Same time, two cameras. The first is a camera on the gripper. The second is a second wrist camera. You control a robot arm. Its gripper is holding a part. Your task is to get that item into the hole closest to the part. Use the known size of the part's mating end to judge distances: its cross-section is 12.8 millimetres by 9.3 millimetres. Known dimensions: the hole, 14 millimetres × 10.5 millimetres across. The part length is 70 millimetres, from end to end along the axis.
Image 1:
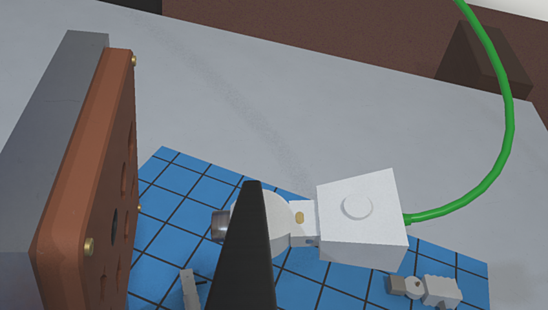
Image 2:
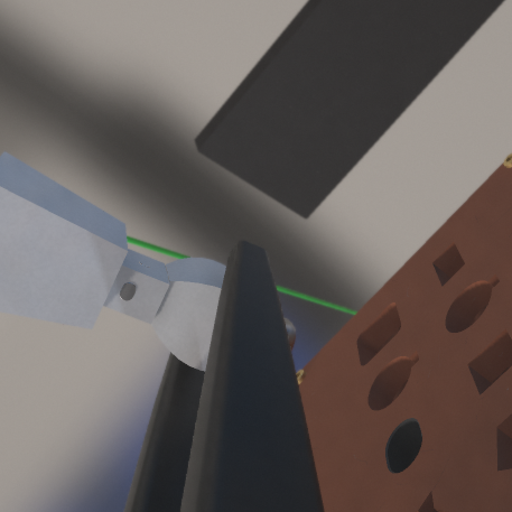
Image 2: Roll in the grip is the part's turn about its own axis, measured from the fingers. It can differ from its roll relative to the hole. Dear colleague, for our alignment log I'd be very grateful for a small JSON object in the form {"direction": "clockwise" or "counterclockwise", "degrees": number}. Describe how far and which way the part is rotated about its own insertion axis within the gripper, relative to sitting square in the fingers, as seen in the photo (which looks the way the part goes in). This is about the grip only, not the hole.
{"direction": "counterclockwise", "degrees": 22.4}
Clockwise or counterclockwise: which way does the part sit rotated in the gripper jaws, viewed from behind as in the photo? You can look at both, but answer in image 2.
Counterclockwise
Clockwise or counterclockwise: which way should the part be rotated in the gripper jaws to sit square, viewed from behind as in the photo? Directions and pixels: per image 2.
Clockwise
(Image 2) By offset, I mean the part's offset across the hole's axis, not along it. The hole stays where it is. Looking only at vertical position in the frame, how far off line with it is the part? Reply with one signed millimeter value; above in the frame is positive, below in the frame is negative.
+2.7 mm
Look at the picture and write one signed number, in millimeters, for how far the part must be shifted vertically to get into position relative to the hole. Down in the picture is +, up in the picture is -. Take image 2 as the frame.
+2.7 mm
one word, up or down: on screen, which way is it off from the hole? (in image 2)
up
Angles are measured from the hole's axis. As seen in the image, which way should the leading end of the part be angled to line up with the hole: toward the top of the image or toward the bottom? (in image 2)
bottom
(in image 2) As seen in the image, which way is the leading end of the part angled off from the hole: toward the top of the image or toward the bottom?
top
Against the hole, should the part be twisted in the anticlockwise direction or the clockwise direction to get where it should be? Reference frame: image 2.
clockwise
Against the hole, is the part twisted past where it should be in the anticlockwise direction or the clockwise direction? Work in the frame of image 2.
anticlockwise
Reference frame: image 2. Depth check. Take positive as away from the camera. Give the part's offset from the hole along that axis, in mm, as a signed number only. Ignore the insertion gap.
+1.5
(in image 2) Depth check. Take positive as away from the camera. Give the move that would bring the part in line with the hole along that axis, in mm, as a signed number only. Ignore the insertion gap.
-1.5
